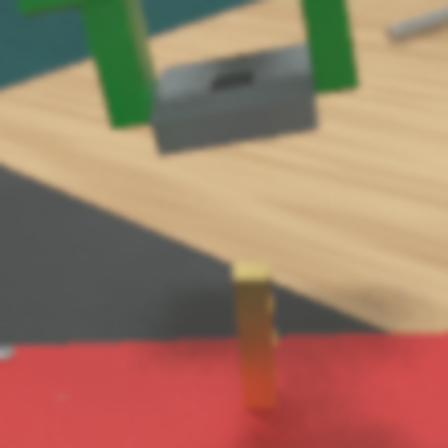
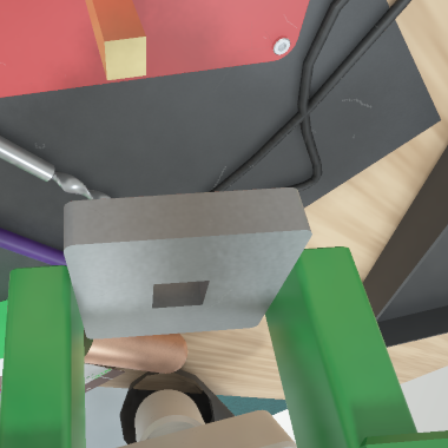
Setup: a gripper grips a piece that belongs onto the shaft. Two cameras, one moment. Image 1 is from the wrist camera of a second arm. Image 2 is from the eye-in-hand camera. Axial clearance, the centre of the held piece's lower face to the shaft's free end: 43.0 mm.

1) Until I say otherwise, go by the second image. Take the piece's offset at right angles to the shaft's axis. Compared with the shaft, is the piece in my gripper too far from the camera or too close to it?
It's too far from the camera.

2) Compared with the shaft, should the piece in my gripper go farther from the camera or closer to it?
It should go closer to the camera.

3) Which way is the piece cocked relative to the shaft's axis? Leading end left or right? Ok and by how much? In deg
8° right

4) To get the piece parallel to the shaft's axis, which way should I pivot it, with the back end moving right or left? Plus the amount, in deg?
8° right

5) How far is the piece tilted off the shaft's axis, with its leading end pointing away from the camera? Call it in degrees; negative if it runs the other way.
-1

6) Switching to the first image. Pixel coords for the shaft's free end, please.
(252, 270)

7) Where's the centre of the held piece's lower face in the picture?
(239, 113)

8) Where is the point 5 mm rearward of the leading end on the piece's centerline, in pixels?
(235, 91)

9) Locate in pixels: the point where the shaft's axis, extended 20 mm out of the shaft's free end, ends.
(247, 193)

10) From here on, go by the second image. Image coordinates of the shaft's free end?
(126, 59)

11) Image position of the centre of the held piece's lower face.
(174, 255)

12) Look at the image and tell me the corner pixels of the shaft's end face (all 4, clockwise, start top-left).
(104, 41), (146, 36), (145, 75), (107, 80)

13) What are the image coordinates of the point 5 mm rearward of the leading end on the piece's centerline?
(177, 281)

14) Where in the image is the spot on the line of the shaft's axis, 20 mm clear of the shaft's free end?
(146, 121)

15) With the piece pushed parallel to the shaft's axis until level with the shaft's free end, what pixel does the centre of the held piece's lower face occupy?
(127, 102)

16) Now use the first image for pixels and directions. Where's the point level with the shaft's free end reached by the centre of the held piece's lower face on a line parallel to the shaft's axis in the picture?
(251, 290)
